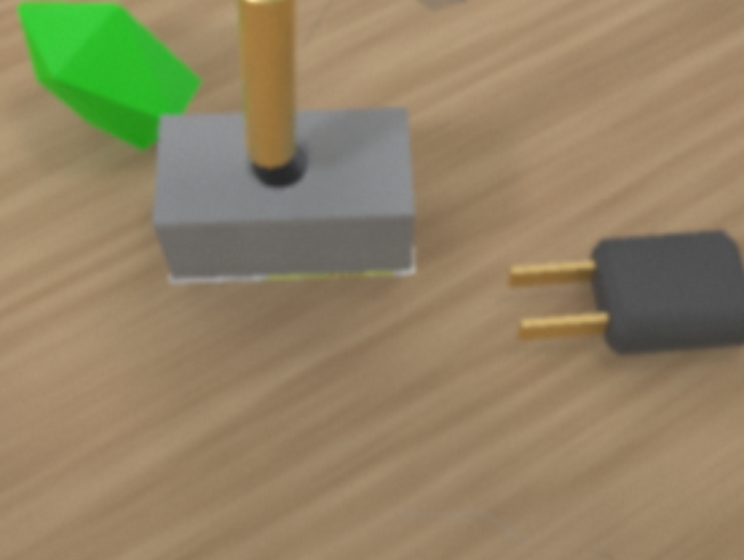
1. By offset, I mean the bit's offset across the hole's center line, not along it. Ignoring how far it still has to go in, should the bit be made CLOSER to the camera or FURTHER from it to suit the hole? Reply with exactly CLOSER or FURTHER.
FURTHER

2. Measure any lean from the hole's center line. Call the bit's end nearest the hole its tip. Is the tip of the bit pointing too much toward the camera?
Yes

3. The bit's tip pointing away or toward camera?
toward

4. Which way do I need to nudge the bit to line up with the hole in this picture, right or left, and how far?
Right, 1.4 mm

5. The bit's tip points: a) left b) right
a
